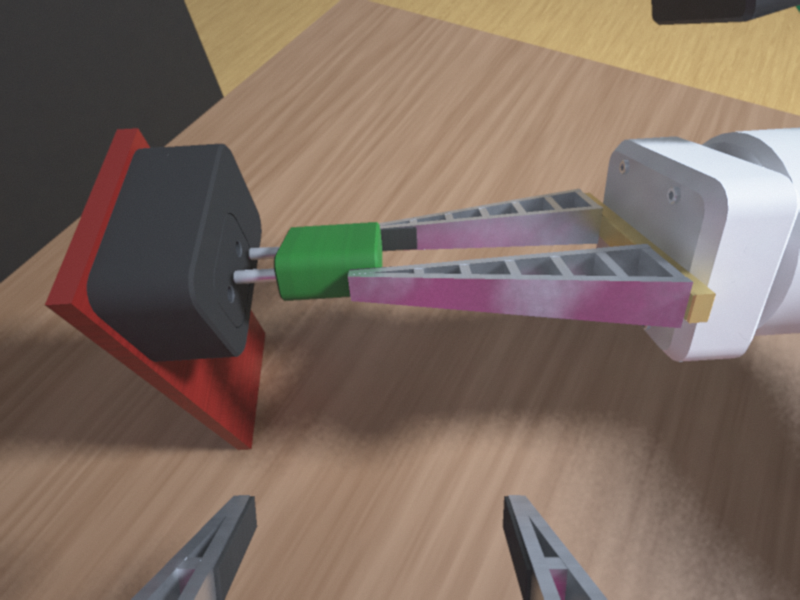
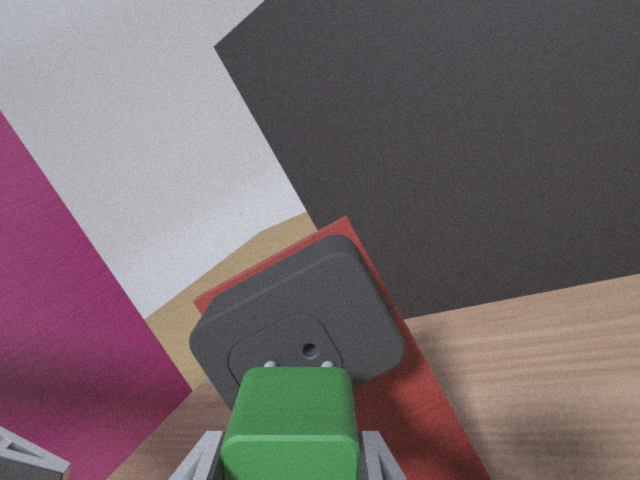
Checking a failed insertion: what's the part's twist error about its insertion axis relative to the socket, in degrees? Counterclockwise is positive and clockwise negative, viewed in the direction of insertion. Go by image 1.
-29°
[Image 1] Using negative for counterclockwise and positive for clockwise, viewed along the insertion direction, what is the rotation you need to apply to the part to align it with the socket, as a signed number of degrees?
-29°
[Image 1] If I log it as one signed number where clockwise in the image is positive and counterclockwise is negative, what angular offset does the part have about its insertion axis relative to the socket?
29°
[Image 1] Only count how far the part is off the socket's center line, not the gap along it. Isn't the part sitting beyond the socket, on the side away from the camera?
Yes
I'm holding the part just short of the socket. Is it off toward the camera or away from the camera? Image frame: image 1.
It's off away from the camera.
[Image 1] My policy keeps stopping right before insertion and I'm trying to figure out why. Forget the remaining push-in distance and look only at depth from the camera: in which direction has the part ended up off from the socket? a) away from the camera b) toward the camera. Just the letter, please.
a
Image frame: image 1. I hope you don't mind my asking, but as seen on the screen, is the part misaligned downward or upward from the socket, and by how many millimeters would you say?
Upward, 1.6 mm
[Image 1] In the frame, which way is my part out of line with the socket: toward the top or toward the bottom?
top
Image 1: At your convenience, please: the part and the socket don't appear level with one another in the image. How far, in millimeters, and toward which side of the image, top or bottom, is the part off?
Toward the top, 1.6 mm
